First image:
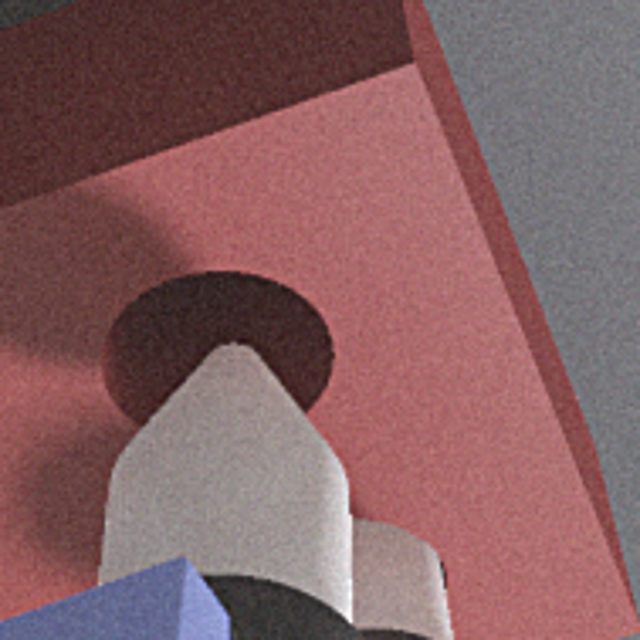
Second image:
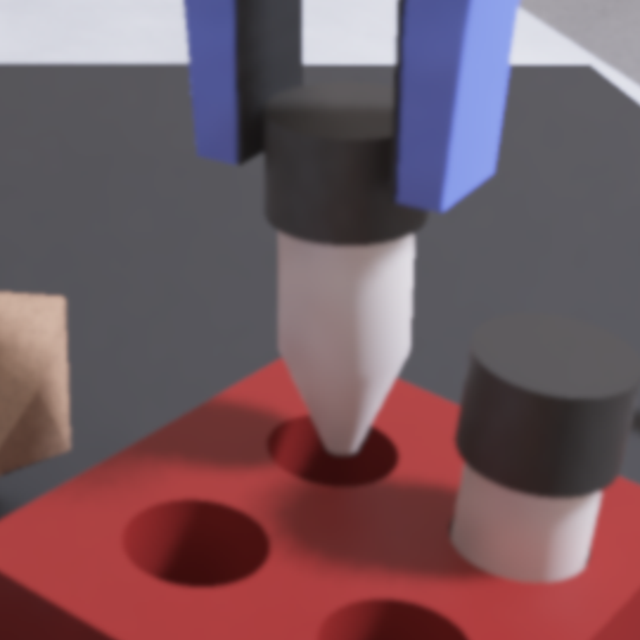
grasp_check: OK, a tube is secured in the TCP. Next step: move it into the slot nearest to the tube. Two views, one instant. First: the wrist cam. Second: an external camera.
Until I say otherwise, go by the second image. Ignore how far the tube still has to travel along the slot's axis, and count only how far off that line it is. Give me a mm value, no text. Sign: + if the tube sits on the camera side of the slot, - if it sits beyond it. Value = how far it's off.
-0.6
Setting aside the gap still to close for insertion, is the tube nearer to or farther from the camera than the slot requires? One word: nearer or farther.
farther
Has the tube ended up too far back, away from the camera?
Yes
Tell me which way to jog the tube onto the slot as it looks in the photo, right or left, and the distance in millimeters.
Left, 1.2 millimeters
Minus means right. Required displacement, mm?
1.2 mm
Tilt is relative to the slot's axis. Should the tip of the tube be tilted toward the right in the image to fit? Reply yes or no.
no
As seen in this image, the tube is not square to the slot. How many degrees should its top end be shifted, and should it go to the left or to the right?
6 degrees, to the right
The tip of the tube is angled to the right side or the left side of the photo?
It is angled to the right side.
